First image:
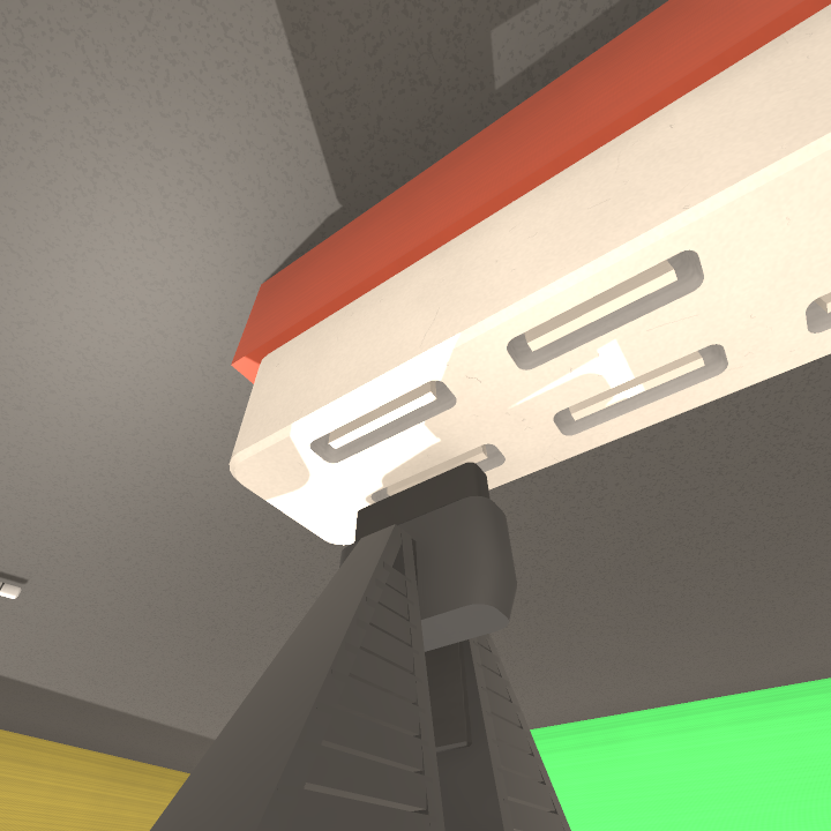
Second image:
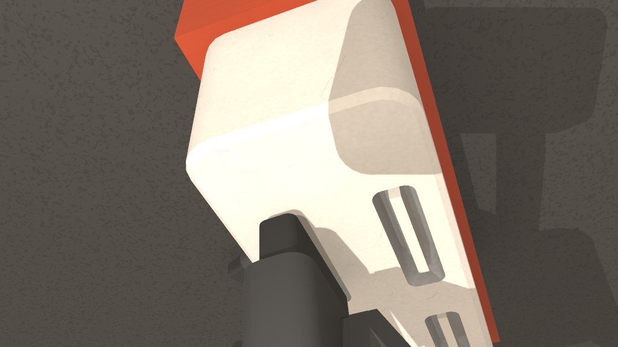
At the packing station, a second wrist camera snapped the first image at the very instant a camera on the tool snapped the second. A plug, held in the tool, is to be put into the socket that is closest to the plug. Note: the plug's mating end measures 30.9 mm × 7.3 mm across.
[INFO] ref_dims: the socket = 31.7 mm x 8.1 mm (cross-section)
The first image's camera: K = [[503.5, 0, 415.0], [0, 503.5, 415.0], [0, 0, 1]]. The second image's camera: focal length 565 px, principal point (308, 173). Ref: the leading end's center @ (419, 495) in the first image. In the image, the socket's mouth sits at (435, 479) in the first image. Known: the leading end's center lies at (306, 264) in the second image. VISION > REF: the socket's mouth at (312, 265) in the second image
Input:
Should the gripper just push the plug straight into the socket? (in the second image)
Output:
Not yet. Tilt the plug's rear end 2° to the left, pivoting on its leading end. Shift the plug 1 mm to the right and 4 mm away from the viewer. Then guide it straight in.
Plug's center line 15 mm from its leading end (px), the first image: (420, 555)
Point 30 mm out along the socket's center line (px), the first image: (445, 612)
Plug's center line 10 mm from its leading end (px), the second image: (309, 307)
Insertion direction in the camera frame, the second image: [-0.03, -0.70, 0.72]
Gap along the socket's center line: 3 mm
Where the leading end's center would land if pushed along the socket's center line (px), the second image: (306, 253)
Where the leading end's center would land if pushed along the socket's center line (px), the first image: (419, 485)
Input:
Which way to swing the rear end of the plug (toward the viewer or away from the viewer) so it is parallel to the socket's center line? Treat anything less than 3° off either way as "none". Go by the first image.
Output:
none
